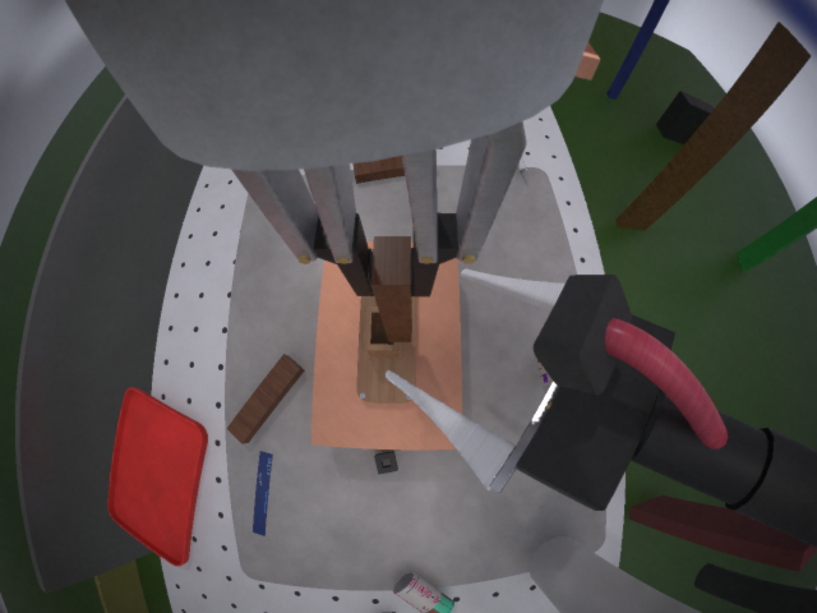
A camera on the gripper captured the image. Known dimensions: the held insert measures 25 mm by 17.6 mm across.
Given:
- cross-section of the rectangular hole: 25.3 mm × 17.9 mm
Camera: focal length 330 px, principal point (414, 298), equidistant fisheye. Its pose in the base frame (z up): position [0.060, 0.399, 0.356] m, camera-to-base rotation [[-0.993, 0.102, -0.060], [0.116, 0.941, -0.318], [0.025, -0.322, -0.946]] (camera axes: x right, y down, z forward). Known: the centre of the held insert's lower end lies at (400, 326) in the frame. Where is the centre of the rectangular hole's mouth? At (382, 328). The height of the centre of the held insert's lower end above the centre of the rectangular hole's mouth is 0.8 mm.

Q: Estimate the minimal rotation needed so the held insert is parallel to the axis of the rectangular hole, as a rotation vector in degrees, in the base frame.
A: [-2, -1, 0]
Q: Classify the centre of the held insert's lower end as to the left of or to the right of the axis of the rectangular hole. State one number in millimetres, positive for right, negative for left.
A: 14
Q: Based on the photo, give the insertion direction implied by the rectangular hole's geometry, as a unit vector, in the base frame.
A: [0.00, 0.00, -1.00]
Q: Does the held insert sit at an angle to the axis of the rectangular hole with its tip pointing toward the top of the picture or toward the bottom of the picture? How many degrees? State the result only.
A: 2° down
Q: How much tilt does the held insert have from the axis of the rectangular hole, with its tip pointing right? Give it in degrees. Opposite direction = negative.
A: 1
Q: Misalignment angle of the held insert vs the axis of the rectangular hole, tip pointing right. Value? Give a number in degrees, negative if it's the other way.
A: 1
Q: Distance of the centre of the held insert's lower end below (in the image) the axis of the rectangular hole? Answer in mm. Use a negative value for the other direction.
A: -2
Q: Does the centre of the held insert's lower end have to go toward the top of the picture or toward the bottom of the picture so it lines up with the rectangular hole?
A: down
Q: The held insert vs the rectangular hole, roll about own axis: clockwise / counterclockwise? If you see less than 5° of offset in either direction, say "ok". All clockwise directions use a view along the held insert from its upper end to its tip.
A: ok
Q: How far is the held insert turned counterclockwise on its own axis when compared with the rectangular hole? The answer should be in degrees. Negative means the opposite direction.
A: 0
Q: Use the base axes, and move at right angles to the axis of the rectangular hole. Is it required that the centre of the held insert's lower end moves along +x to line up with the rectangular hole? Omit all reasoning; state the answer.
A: yes
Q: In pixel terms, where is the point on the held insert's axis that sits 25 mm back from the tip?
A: (399, 316)
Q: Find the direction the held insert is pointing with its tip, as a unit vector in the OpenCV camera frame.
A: [0.00, 0.35, 0.94]
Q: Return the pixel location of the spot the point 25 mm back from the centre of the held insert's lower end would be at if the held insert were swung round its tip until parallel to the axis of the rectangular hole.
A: (400, 317)
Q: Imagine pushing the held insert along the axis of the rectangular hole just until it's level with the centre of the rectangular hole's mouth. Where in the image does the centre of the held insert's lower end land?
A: (400, 326)
